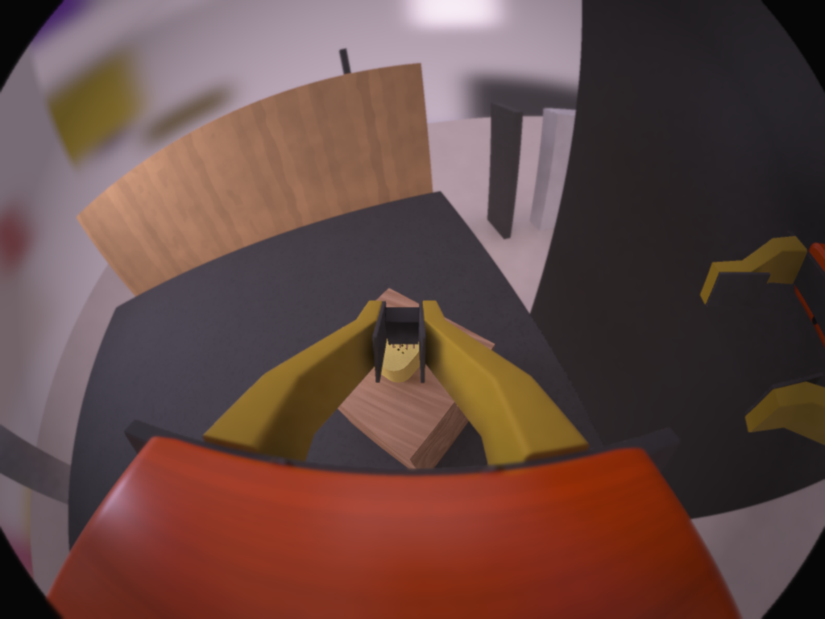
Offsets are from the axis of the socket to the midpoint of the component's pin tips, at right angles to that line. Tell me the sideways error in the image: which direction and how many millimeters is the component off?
Right, 3.2 mm
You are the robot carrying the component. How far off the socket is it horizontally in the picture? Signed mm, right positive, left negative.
+3.2 mm
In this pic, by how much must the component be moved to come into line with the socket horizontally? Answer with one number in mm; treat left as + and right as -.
+3.2 mm
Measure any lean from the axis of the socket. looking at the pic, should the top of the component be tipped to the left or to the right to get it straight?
left
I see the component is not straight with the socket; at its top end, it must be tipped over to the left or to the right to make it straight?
It must be tipped to the left.
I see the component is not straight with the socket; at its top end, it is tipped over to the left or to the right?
It is tipped to the right.
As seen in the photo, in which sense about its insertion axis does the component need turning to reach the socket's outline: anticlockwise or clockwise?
clockwise
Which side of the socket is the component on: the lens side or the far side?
the lens side
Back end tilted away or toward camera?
toward
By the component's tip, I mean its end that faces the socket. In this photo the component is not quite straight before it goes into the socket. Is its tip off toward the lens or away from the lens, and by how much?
Away from the lens, 7°
